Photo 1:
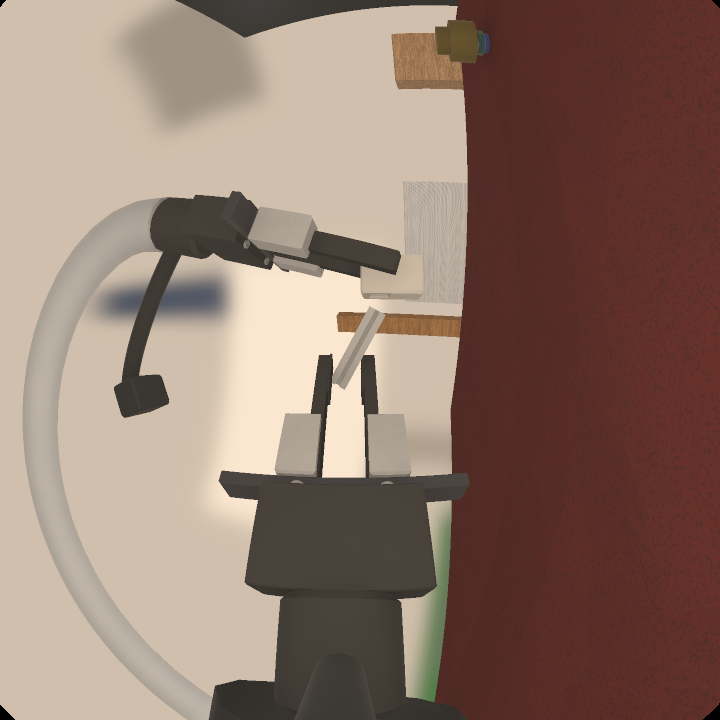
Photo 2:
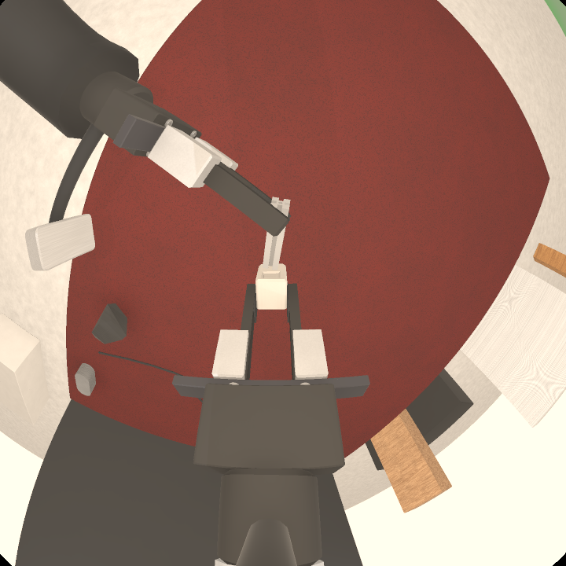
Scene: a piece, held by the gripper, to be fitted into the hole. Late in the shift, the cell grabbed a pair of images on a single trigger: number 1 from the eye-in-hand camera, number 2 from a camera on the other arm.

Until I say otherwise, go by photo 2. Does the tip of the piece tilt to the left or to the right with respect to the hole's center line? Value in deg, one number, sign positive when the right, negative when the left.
-7
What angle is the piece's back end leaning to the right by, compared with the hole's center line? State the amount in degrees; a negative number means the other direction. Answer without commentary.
7
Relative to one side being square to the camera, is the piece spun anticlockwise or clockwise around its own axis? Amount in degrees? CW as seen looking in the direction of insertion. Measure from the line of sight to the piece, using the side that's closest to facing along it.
Unclear from this view: probably between 24° clockwise and 7° anticlockwise. A closer look or another angle would help.
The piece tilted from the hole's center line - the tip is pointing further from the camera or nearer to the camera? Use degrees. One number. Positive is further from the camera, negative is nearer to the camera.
29
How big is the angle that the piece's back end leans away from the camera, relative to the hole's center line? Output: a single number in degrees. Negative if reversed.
-29
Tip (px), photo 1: (377, 310)
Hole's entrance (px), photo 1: (379, 296)
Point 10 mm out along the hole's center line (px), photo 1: (378, 313)
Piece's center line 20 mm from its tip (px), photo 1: (360, 341)
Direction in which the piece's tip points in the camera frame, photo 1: [0.47, -0.87, -0.16]
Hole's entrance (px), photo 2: (270, 274)
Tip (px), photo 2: (270, 263)
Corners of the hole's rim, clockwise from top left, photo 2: (263, 271), (278, 271), (278, 277), (262, 277)
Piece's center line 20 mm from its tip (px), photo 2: (274, 241)
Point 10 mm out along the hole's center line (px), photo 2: (270, 260)
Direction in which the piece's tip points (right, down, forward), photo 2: [-0.14, 0.63, 0.76]
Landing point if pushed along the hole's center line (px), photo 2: (271, 274)
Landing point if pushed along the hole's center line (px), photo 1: (377, 296)
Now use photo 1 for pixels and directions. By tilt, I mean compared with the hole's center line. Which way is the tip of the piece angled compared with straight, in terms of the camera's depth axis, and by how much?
Toward the camera, 9°
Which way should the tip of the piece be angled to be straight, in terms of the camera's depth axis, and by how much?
Away from the camera, 9°
